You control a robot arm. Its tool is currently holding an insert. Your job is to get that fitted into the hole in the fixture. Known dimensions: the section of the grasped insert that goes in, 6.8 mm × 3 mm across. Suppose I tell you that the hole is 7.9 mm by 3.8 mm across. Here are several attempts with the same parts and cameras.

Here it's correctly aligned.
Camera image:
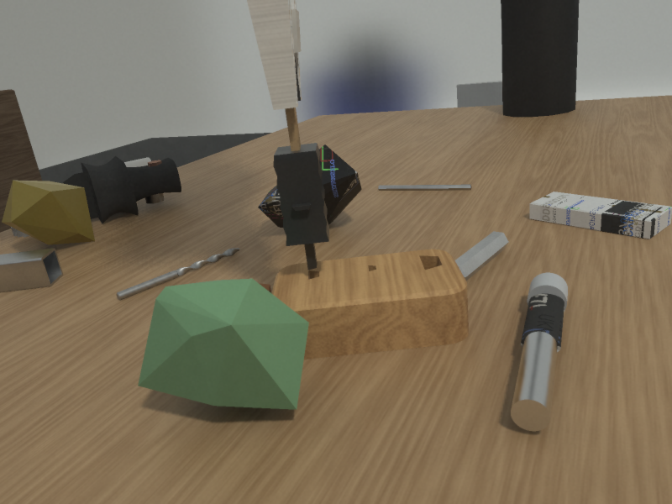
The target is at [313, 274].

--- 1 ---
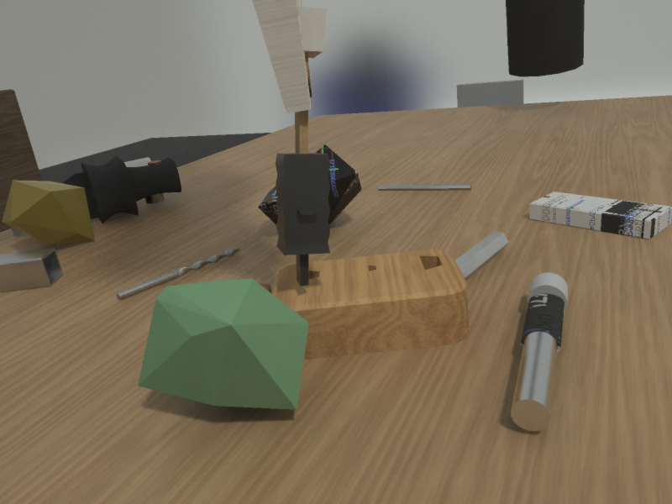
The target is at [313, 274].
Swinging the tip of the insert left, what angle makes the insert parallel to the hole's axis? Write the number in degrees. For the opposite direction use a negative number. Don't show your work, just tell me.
-7.7
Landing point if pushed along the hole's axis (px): [304, 294]

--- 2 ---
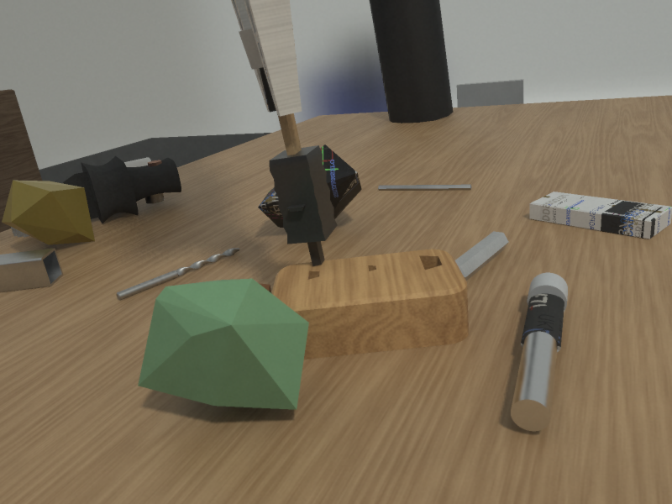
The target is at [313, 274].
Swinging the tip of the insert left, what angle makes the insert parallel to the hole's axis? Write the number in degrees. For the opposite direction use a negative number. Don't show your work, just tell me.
+4.6
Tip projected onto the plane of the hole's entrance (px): [319, 263]

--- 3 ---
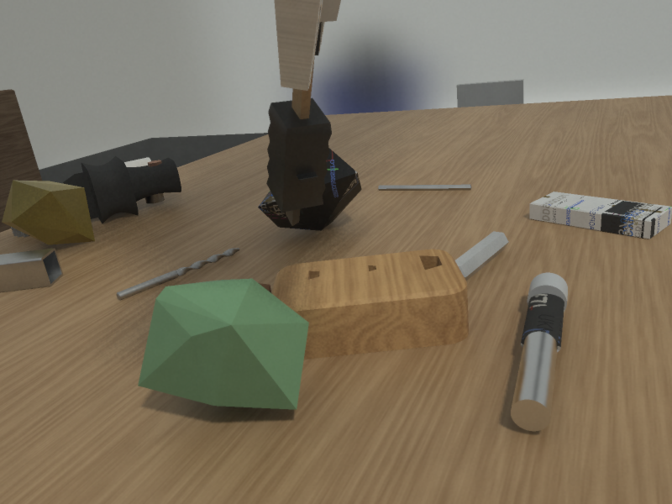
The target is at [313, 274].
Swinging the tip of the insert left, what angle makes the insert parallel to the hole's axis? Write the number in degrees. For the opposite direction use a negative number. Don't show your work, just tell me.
-9.7
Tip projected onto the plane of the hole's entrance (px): [301, 273]

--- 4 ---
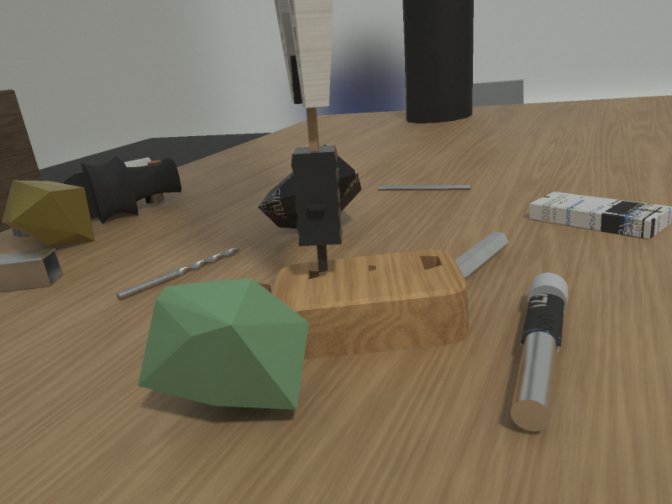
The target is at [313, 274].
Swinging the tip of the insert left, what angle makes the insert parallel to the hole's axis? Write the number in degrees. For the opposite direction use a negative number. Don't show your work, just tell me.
-3.1
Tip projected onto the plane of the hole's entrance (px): [324, 274]

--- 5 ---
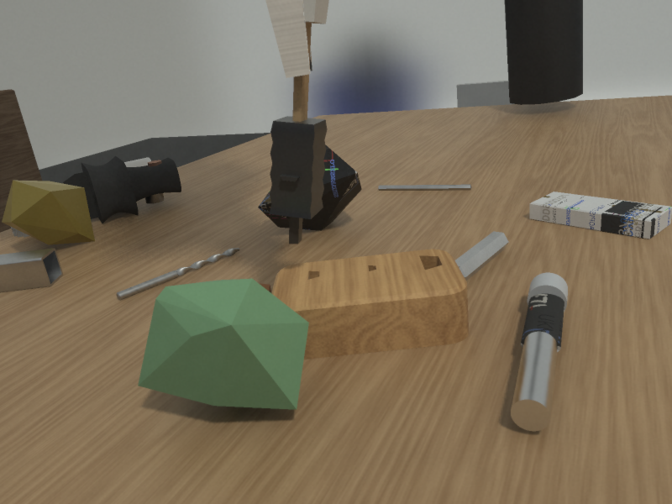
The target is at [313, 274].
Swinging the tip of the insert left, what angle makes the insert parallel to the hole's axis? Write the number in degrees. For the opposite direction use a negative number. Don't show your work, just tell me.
-9.9
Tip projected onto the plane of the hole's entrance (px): [300, 274]

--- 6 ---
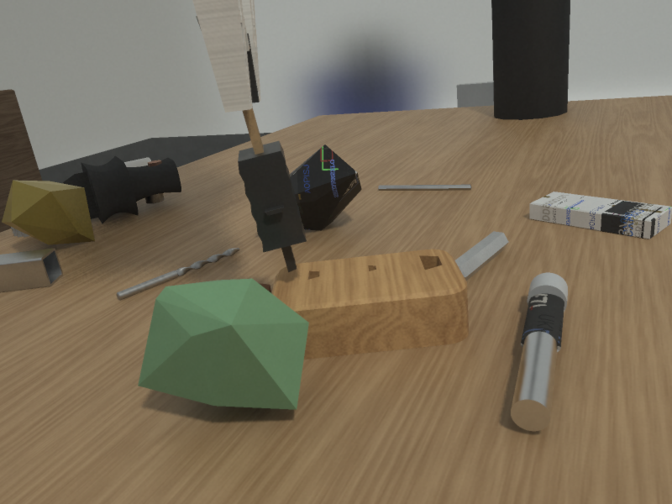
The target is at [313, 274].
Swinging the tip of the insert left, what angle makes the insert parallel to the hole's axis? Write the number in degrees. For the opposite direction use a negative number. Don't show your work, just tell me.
+6.2
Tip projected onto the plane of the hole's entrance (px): [294, 282]

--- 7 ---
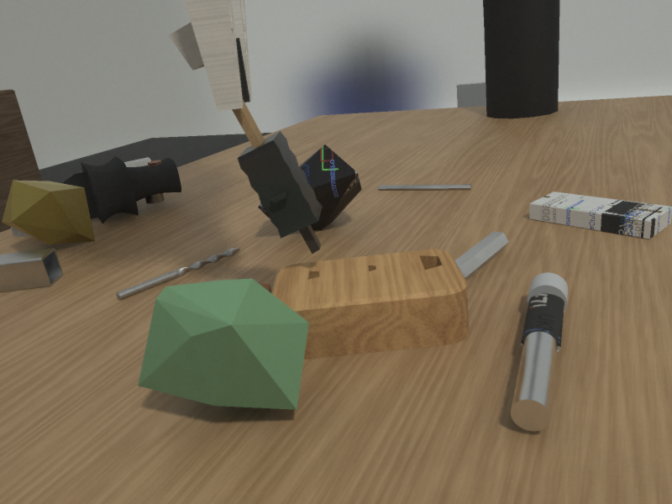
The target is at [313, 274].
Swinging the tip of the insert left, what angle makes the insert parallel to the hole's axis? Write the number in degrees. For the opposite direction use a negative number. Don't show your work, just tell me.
+19.9
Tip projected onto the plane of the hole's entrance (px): [319, 269]
